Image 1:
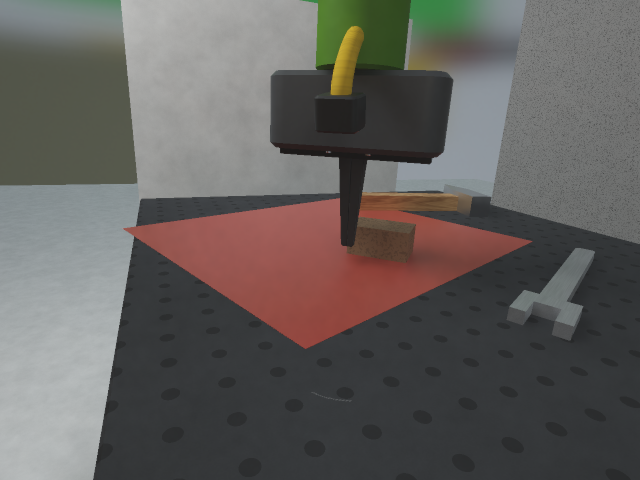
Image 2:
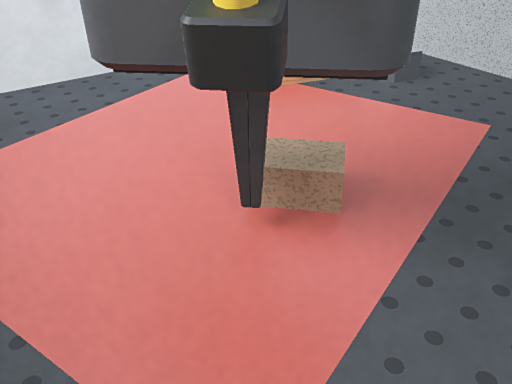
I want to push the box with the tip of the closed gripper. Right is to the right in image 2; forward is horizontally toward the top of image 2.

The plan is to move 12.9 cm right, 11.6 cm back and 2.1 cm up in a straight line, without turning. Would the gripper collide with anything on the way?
No.
